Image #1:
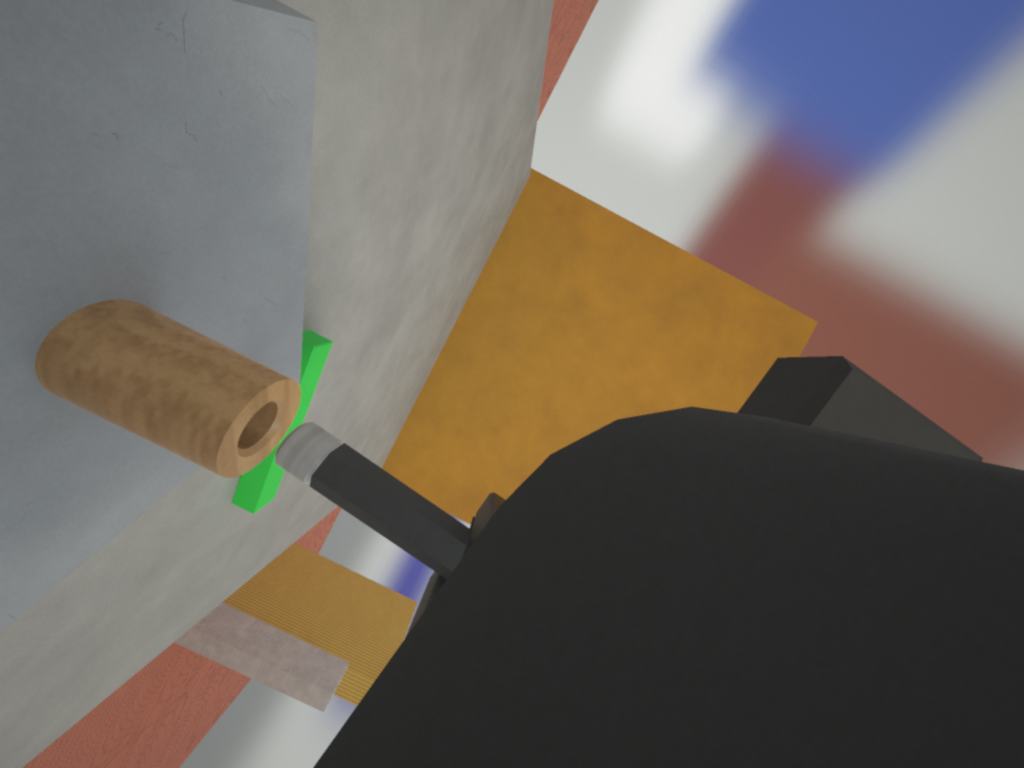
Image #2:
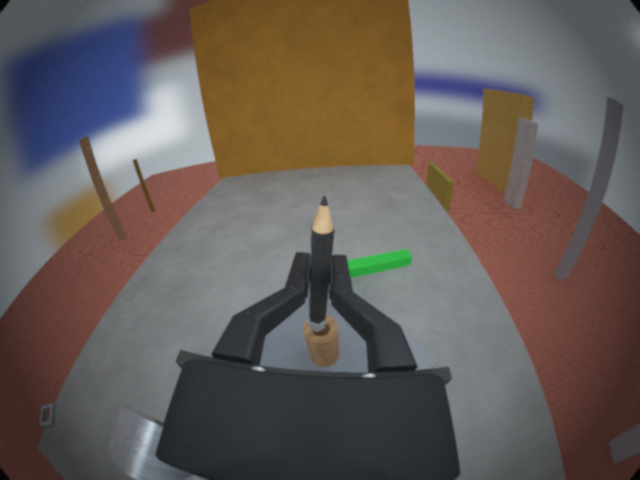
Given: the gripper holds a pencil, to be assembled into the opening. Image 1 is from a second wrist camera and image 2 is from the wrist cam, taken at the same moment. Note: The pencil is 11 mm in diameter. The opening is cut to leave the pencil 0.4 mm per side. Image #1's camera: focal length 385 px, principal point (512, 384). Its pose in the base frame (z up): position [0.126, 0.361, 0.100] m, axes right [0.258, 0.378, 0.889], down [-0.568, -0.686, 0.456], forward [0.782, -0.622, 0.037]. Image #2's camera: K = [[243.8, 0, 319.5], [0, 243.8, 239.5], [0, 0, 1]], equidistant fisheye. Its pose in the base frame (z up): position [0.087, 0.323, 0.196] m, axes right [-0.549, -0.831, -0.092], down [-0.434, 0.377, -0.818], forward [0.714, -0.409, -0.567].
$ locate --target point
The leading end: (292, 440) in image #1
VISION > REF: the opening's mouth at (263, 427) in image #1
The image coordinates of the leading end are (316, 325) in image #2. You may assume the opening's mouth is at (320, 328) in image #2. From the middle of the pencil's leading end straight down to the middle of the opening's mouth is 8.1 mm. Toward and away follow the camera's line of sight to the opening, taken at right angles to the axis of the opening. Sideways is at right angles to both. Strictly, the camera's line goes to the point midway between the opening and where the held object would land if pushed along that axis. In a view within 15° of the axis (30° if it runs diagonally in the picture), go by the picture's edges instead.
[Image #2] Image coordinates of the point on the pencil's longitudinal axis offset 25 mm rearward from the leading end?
(318, 300)

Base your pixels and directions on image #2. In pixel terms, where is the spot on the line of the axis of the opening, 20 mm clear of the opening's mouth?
(317, 309)

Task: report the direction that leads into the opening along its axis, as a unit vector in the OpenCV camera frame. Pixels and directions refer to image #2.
[0.09, 0.82, 0.57]

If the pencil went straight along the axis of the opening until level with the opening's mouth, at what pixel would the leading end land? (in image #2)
(317, 331)

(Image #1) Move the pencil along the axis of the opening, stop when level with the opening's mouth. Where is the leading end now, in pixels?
(257, 423)

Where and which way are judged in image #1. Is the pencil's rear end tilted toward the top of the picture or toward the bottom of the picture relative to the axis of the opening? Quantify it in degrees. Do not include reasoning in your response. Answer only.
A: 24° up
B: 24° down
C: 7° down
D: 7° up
C

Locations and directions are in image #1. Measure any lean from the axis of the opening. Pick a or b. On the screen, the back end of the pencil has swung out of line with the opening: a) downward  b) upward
a

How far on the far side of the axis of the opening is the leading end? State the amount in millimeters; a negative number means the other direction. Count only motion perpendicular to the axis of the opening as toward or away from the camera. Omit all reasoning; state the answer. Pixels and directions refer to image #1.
-3.6

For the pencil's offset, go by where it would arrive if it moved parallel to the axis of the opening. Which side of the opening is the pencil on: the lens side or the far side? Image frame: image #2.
the lens side

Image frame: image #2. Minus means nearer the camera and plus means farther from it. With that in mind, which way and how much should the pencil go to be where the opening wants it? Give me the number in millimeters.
+2.8 mm
